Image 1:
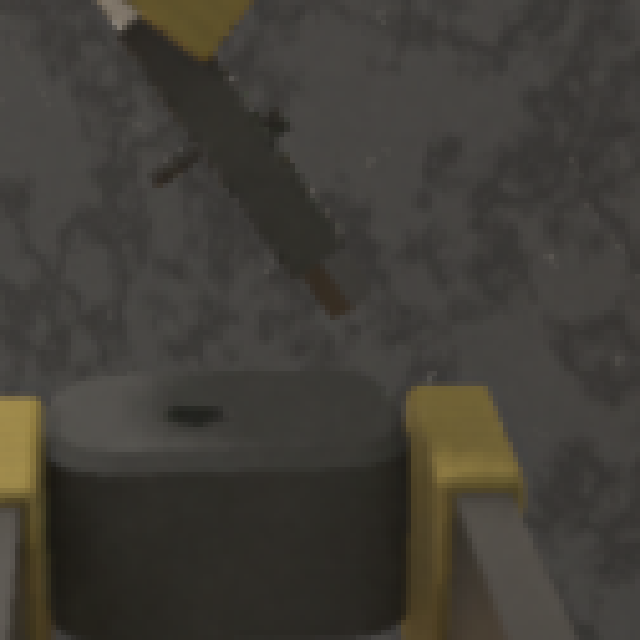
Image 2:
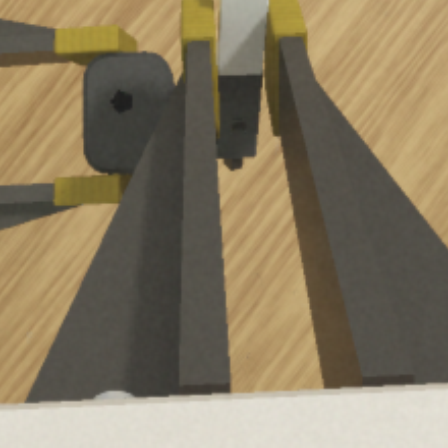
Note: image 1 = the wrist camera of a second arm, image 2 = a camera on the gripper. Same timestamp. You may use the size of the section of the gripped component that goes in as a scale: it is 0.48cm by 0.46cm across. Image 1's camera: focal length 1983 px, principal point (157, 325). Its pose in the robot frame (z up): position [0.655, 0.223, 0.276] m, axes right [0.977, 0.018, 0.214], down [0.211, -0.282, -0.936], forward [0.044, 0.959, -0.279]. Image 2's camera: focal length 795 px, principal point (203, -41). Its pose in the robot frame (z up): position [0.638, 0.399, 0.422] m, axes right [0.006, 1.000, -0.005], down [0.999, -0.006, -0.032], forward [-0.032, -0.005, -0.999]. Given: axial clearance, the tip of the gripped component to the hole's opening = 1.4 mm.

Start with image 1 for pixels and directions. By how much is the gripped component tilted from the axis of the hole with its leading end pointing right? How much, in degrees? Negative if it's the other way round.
35

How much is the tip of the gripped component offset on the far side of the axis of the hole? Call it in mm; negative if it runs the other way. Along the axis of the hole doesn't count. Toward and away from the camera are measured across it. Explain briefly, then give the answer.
Leading end at (352, 303), hole at (196, 413)
Gap along the axis ≈ 1.4 mm
Pushed straight in, it lands at (352, 318)
Its miss has a component of 94.2 px away from the camera
Scale that way ≈ 3.39 px/mm
Offset = 94.2 / 3.39 = 27.8 mm
Answer: 27.8

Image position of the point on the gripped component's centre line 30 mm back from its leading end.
(166, 46)

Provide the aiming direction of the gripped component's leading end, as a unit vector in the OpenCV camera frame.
[0.59, 0.79, 0.20]

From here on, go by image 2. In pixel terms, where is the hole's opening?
(122, 101)

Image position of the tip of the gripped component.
(233, 163)

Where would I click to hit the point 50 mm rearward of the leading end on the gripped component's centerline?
(242, 12)

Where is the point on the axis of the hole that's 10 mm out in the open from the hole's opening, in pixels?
(117, 97)

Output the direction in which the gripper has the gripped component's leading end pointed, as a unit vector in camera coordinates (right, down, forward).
[-0.01, 0.77, 0.64]

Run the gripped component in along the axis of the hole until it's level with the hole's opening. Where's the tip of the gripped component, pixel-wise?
(233, 163)
